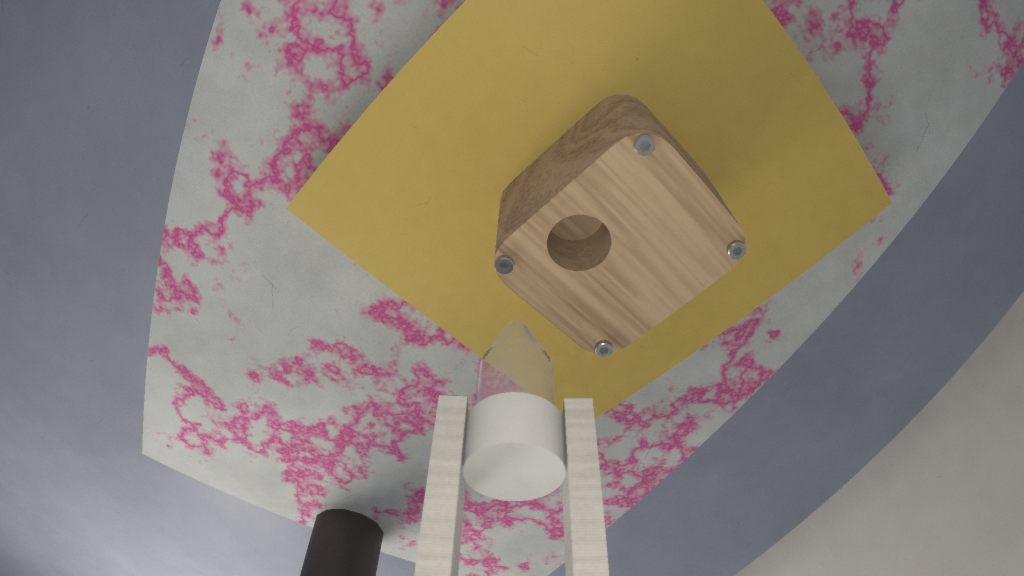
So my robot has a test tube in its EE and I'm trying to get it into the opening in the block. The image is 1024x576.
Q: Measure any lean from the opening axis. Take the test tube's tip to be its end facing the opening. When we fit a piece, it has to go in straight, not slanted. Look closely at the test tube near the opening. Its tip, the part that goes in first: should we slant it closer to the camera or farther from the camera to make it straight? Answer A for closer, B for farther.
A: B
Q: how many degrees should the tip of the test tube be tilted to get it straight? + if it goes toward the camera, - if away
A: -3.0°
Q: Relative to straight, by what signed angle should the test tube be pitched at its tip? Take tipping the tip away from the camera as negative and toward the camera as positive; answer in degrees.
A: -3.0°
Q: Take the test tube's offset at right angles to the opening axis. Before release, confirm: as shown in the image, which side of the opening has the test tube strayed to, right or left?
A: Left
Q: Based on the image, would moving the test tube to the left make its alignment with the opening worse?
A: Yes
